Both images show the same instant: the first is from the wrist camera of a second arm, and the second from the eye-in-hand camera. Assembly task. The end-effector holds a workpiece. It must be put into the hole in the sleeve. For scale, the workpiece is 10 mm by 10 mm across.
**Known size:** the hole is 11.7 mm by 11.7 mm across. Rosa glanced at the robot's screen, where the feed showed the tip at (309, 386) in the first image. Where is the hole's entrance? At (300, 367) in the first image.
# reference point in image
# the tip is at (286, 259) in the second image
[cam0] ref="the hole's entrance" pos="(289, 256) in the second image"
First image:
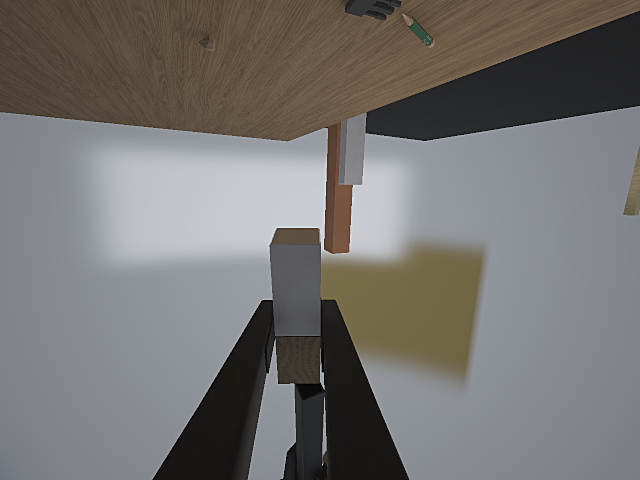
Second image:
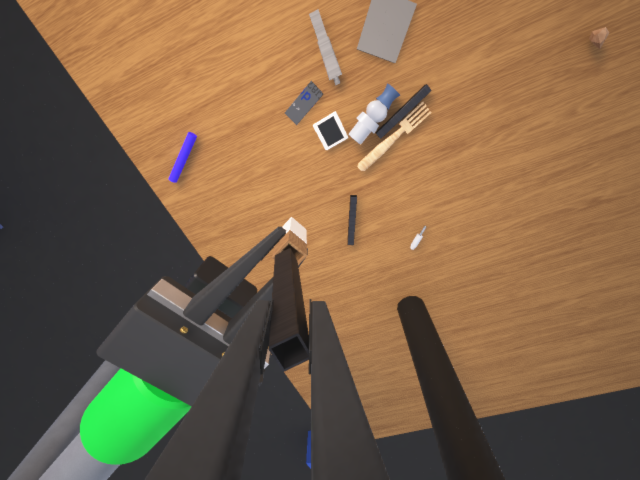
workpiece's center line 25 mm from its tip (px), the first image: (309, 423)
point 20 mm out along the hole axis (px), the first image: (301, 404)
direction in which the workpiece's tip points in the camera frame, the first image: [0.02, -0.90, -0.44]
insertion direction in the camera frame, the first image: [0.01, -0.93, -0.36]
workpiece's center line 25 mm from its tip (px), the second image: (287, 276)
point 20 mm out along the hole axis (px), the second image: (288, 270)
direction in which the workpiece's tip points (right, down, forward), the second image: [-0.13, -0.28, 0.95]
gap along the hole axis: 12 mm
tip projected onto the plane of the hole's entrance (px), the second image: (287, 251)
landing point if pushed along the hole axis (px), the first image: (308, 363)
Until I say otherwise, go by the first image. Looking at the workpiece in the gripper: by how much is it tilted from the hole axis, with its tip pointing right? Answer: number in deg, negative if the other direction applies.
0.4
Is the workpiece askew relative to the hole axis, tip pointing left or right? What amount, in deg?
0.4 degrees right
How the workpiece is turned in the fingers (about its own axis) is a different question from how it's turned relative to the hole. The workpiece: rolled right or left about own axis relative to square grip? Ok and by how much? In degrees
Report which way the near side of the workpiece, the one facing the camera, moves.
26.8 degrees left
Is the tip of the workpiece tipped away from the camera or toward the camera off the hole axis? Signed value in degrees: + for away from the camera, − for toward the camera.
-5.1
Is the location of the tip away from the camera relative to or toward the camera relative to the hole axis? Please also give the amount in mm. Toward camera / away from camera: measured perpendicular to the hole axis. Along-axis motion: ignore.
2 mm away
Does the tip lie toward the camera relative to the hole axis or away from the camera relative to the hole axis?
away
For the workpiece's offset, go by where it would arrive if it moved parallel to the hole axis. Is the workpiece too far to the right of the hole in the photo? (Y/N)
Y
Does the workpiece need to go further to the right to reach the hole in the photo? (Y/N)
N
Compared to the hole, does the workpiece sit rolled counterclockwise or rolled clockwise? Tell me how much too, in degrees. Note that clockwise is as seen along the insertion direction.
22.7 degrees clockwise
